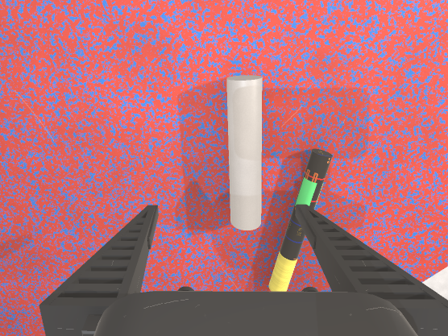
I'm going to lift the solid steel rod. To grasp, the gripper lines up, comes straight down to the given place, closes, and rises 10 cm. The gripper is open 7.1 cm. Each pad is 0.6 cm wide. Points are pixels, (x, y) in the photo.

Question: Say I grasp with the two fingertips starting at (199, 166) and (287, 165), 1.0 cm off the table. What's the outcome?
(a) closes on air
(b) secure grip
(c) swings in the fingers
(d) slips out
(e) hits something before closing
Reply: b
